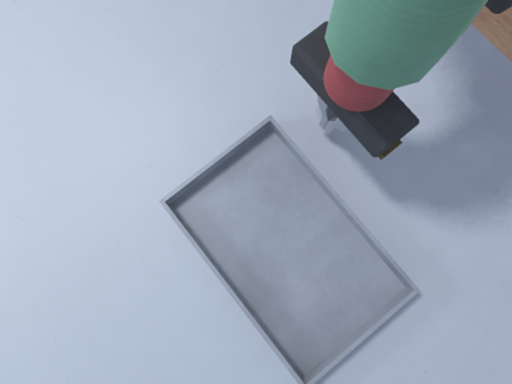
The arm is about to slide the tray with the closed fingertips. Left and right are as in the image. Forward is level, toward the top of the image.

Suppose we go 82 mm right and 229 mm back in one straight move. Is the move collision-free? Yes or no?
No
